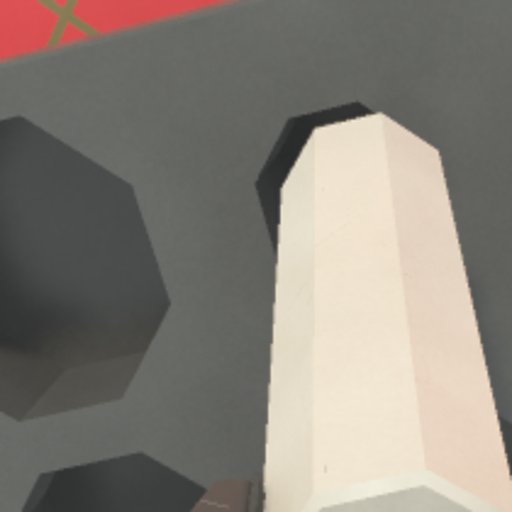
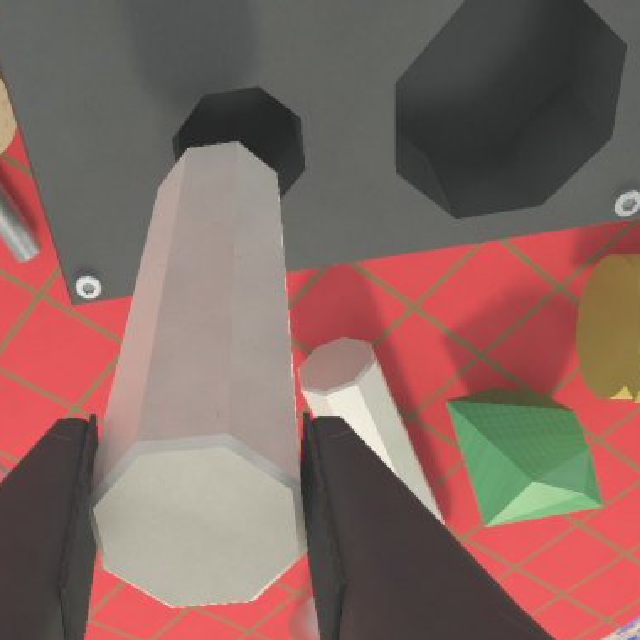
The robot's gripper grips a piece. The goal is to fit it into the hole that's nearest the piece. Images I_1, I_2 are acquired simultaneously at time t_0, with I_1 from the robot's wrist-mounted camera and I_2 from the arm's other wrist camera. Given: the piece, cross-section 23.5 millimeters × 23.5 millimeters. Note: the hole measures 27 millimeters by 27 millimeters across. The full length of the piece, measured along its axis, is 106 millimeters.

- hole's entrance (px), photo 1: (345, 200)
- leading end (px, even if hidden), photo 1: (367, 200)
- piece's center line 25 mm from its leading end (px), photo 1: (373, 262)
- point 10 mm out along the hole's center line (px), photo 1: (340, 211)
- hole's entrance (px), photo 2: (239, 155)
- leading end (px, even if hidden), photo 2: (220, 203)
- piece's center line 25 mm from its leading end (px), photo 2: (217, 251)
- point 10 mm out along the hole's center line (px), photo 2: (243, 177)
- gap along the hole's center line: 16 mm
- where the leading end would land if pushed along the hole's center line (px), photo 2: (216, 166)
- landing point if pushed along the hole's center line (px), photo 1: (374, 181)
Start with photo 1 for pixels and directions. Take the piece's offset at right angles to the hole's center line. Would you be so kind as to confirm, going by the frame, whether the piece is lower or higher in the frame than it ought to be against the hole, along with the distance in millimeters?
Higher, 3 mm
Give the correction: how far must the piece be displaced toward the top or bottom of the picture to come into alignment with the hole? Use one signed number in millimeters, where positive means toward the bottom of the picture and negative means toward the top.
+3 mm
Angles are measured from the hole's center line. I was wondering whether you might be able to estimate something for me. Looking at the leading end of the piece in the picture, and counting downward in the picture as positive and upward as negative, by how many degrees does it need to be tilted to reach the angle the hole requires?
+9°
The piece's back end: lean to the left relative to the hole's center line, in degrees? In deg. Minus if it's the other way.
-5
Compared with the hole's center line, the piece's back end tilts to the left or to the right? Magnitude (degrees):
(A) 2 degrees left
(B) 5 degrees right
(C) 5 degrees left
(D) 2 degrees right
B
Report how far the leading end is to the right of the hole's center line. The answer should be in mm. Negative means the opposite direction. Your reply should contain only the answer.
5
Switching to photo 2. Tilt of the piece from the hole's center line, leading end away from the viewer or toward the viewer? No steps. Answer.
away
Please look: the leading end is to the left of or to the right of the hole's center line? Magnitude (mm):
left, 5 mm
